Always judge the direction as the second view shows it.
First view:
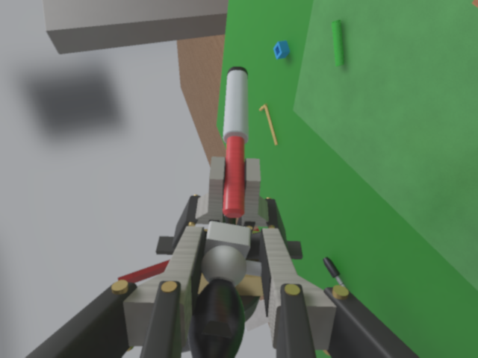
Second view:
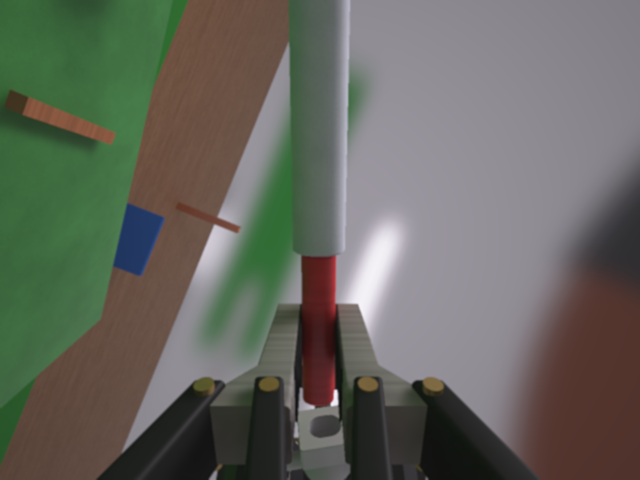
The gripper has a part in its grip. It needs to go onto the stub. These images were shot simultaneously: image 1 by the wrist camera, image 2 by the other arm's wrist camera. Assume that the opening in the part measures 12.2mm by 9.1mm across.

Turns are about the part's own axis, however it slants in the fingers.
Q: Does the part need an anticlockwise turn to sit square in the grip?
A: No
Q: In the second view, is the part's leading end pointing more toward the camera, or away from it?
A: Toward
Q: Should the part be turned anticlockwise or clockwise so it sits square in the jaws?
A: Clockwise
